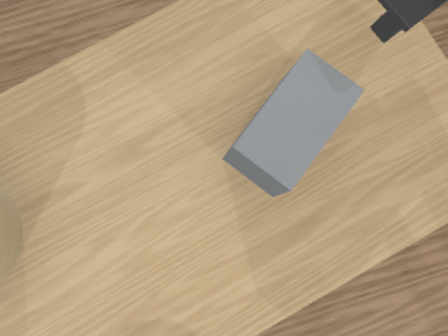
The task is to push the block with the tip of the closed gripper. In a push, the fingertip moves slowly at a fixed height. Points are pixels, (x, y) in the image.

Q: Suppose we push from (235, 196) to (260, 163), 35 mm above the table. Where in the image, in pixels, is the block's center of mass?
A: (288, 126)

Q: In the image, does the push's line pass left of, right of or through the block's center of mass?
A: Through it

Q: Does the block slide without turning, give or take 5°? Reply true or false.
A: true
